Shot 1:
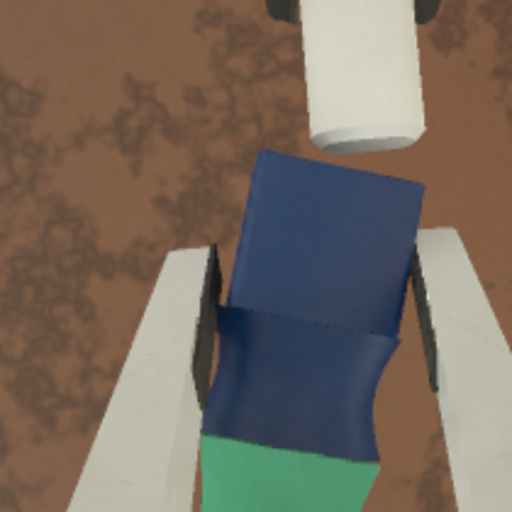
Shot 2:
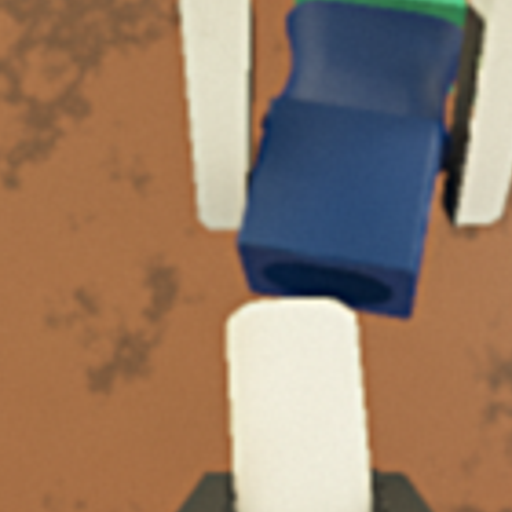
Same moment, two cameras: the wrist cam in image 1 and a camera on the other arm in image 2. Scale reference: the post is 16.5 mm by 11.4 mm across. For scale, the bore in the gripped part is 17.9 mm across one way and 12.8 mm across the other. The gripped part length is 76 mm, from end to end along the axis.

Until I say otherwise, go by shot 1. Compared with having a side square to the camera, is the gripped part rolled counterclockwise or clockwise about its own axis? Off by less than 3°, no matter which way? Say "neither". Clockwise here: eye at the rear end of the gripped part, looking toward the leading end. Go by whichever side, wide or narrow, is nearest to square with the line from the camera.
Clockwise
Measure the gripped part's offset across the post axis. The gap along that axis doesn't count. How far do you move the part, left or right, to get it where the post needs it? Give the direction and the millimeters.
5.3 mm right
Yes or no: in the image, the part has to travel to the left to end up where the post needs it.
No
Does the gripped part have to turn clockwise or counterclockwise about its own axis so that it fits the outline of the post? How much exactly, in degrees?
9° counterclockwise
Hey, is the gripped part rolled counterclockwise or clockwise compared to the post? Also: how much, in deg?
9° clockwise
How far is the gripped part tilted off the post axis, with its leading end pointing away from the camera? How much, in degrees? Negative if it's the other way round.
1
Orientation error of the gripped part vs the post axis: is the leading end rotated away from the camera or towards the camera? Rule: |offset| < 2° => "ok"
ok
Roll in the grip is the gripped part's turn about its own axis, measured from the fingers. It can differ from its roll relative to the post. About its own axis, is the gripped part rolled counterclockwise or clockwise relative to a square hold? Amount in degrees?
9° clockwise
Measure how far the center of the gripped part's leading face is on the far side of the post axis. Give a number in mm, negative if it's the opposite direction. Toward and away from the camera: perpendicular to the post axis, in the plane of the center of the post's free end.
1.2
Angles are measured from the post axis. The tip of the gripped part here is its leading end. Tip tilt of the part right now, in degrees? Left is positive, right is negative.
-15°
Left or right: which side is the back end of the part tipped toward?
Left
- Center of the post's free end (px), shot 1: (368, 145)
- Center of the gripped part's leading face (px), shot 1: (334, 177)
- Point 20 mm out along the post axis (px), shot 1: (380, 282)
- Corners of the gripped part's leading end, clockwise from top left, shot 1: (259, 147), (427, 183), (399, 202), (252, 172)
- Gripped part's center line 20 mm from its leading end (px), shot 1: (309, 312)
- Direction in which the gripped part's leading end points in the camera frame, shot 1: [0.19, -0.98, 0.12]
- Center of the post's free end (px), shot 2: (291, 311)
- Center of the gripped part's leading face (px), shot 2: (327, 284)
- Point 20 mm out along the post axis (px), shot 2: (281, 171)
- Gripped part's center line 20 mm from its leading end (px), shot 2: (354, 152)
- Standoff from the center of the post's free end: 4.1 mm
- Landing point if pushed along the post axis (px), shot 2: (329, 313)
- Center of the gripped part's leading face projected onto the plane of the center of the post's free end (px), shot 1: (332, 150)
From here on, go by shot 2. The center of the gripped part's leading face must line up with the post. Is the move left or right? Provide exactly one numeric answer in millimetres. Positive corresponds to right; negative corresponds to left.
-5.1
